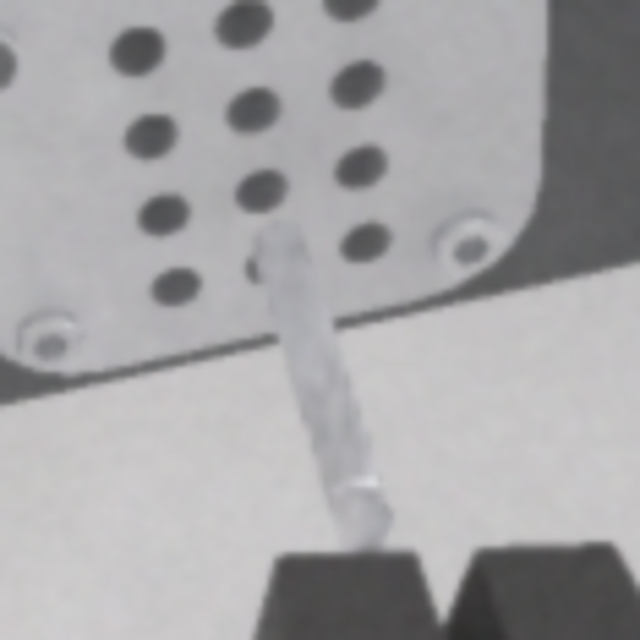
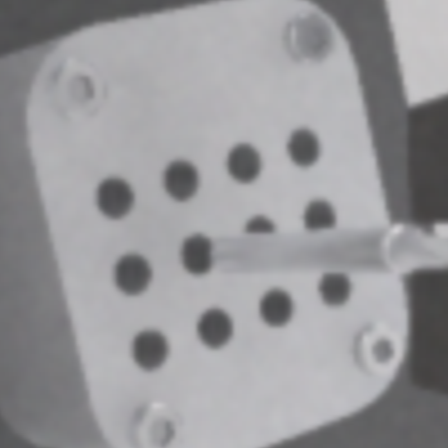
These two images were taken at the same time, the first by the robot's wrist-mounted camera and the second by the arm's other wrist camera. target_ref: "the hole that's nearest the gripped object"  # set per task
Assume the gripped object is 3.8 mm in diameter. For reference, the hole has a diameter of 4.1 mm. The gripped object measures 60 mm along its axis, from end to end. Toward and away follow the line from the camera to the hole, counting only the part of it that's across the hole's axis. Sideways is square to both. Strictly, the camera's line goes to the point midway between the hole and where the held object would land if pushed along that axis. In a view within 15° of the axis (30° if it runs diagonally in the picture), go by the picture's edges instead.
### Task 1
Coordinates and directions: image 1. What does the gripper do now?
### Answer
It's lined up and straight, so slide it straight in.
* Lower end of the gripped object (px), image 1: [275, 236]
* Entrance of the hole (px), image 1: [262, 191]
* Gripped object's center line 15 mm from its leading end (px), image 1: [318, 375]
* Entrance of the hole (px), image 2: [198, 254]
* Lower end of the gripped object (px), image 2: [226, 253]
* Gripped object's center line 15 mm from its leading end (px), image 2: [317, 251]
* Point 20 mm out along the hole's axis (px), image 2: [315, 251]
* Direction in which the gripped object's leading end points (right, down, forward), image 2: [-0.51, 0.03, 0.86]
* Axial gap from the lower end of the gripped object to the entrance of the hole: 5 mm
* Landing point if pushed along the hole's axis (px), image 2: [198, 254]
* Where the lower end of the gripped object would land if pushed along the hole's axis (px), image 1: [262, 191]
